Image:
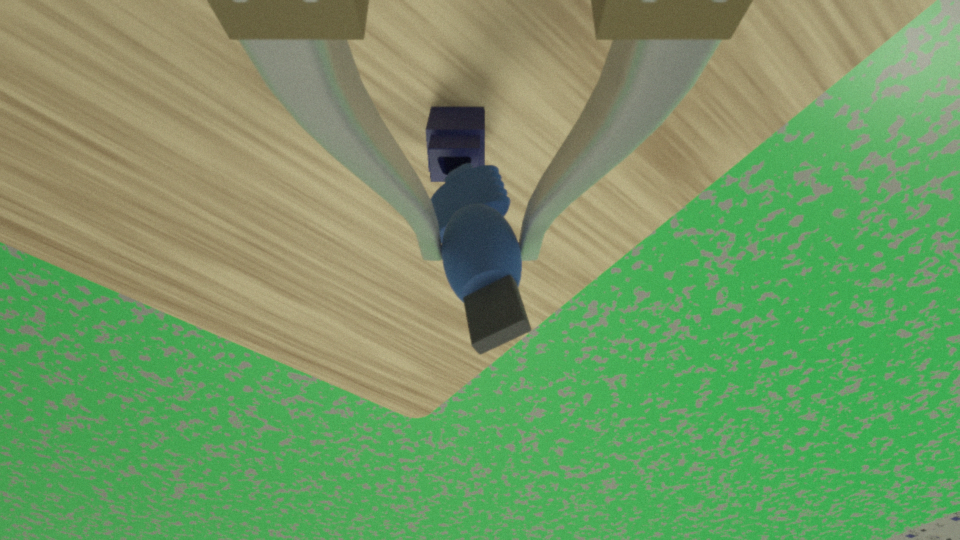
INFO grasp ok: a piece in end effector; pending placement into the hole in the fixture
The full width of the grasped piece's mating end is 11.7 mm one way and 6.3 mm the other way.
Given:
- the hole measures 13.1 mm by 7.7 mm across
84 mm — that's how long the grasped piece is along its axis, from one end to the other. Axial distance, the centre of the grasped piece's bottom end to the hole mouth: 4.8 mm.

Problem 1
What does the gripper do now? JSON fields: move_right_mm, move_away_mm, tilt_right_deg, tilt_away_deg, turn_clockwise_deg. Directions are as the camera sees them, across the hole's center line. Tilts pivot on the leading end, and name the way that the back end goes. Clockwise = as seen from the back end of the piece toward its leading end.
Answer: {"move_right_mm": -2.2, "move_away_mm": 0.3, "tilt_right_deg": -9, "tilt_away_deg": -1, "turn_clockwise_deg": 28}
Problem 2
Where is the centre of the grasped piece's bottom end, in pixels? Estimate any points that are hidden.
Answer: (459, 171)
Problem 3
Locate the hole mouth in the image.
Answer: (454, 165)
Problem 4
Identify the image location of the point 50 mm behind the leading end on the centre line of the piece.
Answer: (480, 252)
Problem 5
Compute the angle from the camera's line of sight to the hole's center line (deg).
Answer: 26 degrees
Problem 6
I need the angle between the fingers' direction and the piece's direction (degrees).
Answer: 64 degrees
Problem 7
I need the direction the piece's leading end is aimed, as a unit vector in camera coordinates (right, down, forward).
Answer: [-0.15, -0.64, 0.76]
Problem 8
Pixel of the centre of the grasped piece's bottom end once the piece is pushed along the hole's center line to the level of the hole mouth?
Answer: (460, 165)
